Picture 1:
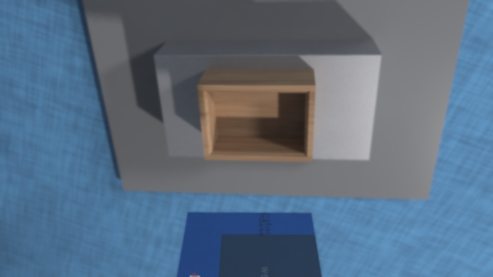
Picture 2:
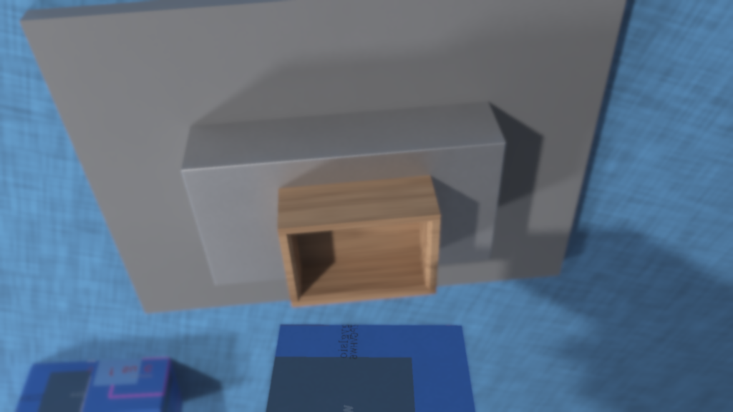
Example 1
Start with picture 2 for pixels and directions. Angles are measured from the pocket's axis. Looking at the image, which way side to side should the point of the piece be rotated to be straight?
Left
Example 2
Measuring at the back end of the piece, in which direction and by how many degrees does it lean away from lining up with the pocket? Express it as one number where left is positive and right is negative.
+5°
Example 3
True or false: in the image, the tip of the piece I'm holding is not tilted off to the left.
True
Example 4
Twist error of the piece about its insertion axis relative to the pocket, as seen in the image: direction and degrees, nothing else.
clockwise 2°
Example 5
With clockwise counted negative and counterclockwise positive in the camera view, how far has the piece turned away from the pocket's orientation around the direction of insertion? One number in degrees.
-2°
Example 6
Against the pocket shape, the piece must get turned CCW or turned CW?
CCW
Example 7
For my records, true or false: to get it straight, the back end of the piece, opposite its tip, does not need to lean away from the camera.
False
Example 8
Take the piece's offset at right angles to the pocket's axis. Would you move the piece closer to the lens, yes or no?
No
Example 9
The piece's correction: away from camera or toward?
Away from the camera.
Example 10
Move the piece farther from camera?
Yes
